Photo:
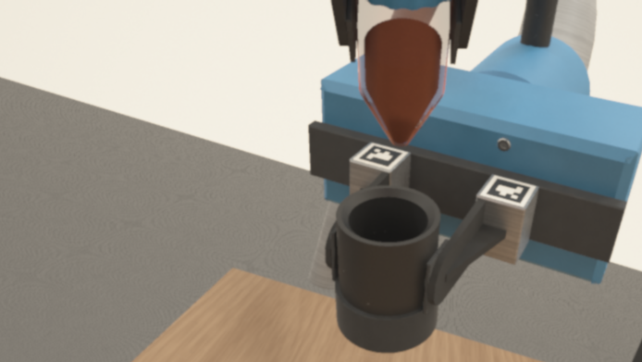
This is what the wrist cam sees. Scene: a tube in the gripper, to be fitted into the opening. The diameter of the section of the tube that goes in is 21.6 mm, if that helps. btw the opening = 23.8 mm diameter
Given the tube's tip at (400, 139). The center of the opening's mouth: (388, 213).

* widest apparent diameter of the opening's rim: 80 px
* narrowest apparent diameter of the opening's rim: 46 px
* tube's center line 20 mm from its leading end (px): (401, 83)
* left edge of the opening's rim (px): (348, 213)
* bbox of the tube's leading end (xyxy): [390, 132, 410, 146]
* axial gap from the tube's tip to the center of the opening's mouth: 23.6 mm
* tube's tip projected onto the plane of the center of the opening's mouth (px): (398, 209)
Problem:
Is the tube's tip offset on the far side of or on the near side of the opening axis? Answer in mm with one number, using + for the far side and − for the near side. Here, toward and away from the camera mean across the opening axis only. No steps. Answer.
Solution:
2.1
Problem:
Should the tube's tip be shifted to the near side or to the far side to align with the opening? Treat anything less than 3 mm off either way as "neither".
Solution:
neither
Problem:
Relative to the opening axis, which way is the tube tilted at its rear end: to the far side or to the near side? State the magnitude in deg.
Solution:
18 degrees to the near side
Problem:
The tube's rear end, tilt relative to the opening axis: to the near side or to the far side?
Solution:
near side
